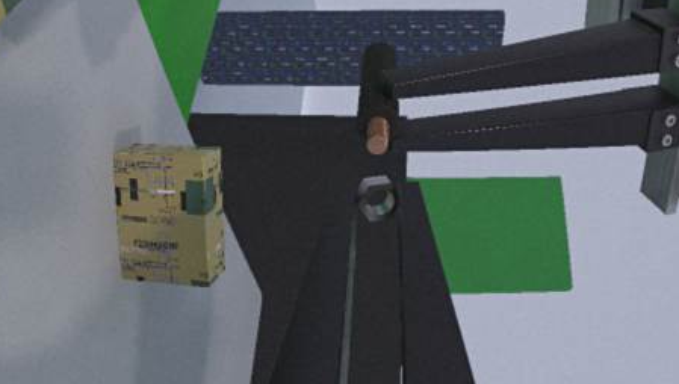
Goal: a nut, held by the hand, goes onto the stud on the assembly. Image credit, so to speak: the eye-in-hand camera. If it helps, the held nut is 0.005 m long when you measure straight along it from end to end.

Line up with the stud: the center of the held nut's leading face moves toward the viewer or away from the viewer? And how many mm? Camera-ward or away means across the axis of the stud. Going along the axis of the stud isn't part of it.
Toward, 0.2 mm
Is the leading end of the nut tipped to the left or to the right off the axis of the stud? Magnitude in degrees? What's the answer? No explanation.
Left, 15.3°
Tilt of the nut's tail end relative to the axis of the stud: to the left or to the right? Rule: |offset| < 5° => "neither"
Right
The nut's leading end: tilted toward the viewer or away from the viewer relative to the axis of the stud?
Away
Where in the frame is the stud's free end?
(377, 145)
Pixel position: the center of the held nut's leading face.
(375, 194)
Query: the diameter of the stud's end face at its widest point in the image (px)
20 px
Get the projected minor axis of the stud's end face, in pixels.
18 px
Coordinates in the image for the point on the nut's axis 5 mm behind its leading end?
(380, 202)
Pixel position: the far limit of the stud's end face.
(376, 154)
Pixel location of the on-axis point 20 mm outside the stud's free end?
(376, 181)
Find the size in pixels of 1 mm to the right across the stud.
3.5
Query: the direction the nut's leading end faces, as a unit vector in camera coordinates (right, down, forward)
[-0.25, -0.20, 0.95]
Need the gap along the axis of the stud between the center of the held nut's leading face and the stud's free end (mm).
26.0 mm
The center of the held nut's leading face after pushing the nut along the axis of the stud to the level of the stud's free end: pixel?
(376, 146)
